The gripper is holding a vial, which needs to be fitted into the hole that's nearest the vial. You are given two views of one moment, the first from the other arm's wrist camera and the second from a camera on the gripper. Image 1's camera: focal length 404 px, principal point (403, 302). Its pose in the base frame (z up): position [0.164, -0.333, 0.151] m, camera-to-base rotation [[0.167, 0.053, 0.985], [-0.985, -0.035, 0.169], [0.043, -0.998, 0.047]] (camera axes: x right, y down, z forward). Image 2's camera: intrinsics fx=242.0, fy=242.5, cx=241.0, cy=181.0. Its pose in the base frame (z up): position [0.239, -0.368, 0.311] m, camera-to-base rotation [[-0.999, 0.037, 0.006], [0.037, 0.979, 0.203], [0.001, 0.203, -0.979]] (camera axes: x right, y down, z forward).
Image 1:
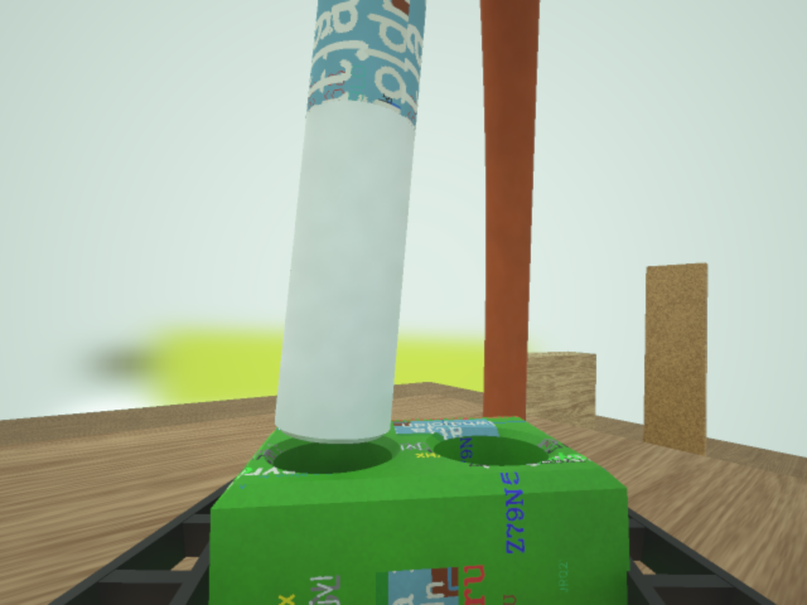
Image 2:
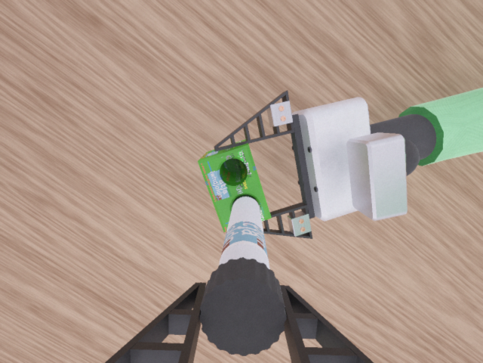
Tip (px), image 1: (333, 428)
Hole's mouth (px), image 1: (334, 449)
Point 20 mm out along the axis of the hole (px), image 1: (334, 342)
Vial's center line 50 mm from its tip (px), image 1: (357, 170)
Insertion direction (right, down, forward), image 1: [0.00, 1.00, -0.05]
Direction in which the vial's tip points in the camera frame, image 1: [-0.08, 0.99, -0.07]
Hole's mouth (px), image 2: (245, 207)
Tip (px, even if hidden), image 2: (245, 209)
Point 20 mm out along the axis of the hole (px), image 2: (246, 217)
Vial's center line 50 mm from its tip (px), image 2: (245, 234)
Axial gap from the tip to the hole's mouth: 3.8 mm
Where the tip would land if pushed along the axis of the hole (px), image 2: (245, 208)
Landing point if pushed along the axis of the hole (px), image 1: (333, 449)
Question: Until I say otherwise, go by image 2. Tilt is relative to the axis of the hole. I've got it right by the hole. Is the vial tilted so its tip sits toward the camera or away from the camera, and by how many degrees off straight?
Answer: Tip away from the camera, 5°
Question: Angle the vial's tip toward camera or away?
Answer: toward
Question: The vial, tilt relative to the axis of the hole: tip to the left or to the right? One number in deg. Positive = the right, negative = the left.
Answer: +2
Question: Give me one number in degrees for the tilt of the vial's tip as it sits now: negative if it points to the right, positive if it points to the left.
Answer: -2°
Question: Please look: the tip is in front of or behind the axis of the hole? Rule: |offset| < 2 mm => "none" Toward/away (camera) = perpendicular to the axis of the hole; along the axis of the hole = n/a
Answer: none
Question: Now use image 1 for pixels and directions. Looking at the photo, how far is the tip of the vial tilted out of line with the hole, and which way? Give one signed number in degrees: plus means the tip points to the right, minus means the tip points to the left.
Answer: -5°
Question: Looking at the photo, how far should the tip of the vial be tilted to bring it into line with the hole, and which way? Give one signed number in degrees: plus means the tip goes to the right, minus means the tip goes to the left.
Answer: 5°
